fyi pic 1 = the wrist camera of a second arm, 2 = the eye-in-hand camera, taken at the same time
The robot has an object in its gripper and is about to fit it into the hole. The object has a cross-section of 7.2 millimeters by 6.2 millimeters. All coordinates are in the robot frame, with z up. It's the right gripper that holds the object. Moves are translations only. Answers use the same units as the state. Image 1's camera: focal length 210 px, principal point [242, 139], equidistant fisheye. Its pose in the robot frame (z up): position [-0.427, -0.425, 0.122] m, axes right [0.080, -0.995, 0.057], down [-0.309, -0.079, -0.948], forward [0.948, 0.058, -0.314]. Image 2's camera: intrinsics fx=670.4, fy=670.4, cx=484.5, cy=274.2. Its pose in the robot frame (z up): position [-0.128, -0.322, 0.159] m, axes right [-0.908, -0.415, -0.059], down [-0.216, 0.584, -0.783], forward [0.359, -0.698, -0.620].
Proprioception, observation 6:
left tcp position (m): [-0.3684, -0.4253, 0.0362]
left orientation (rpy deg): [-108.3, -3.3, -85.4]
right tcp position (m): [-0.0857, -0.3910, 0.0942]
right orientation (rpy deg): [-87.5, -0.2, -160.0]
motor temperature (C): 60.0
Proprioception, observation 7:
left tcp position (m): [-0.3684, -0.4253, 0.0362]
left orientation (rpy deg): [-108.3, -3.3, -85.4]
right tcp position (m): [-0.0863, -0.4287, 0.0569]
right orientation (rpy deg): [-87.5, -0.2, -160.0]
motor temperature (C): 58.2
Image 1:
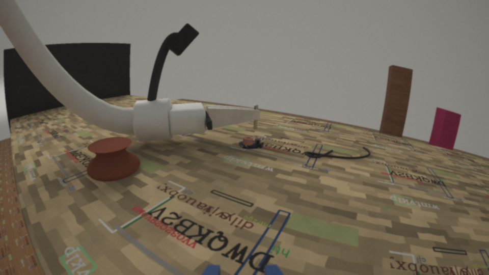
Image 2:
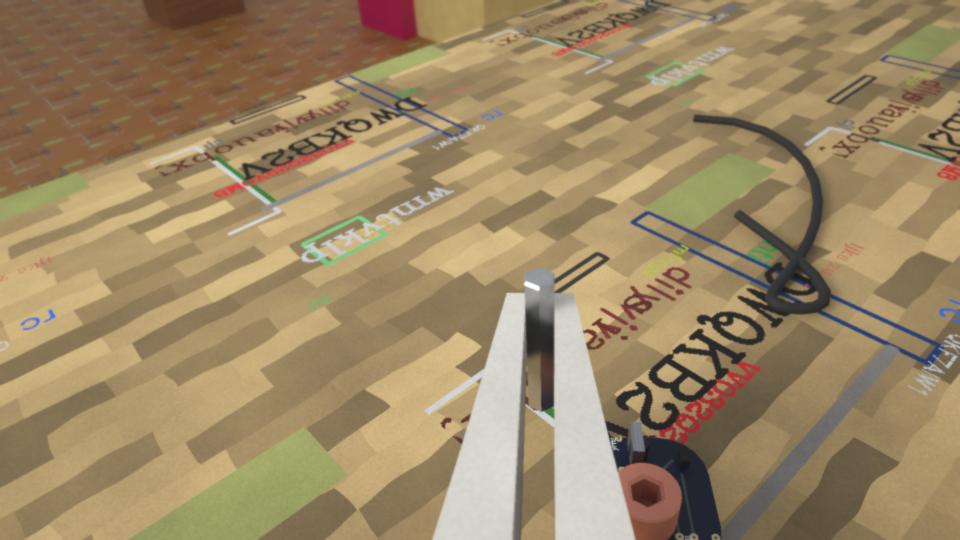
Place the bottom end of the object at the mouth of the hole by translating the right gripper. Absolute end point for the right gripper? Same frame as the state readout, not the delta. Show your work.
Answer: Now at [-0.0863, -0.4287, 0.0569]
Move by [-0.0294, 0.0104, -0.0069]
x: -0.0863 - 0.0294 = -0.1157
y: -0.4287 + 0.0104 = -0.4183
z: 0.0569 - 0.0069 = 0.0500
So: [-0.1157, -0.4183, 0.0500]
